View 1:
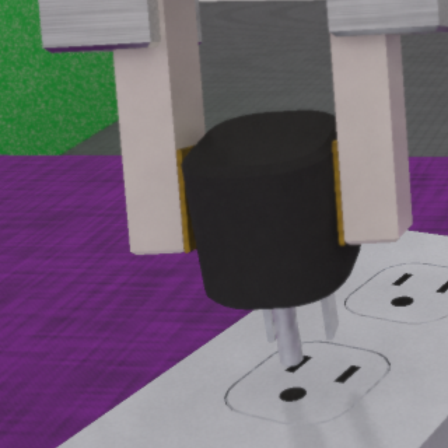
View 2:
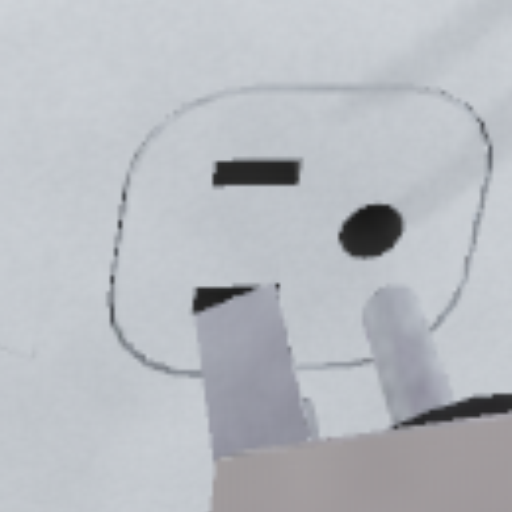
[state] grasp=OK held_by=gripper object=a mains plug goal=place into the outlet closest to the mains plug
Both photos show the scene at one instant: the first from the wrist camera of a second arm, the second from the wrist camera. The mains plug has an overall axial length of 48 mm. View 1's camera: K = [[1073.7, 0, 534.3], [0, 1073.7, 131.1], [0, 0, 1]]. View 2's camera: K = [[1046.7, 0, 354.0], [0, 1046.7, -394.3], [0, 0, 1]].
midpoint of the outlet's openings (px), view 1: (309, 380)
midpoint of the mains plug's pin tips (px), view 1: (298, 346)
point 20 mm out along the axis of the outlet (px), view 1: (299, 295)
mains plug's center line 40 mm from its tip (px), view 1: (270, 172)
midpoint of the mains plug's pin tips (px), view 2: (318, 333)
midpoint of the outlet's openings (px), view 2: (305, 234)
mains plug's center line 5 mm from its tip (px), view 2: (333, 394)
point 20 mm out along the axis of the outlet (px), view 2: (356, 475)
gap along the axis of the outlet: 8 mm
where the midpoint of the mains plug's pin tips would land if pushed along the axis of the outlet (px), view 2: (302, 251)
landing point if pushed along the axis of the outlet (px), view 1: (302, 378)
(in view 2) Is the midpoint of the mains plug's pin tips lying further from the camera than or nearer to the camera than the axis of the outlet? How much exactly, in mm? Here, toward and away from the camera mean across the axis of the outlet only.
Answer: further, 2 mm
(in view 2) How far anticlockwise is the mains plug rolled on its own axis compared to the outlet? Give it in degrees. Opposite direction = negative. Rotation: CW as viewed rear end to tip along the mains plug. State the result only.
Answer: 22
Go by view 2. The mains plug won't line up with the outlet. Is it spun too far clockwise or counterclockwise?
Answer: It's spun 22° too far counterclockwise.
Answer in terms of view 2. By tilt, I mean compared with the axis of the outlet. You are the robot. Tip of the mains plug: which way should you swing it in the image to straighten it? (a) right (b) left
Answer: a
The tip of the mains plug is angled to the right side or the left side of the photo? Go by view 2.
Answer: It is angled to the left side.
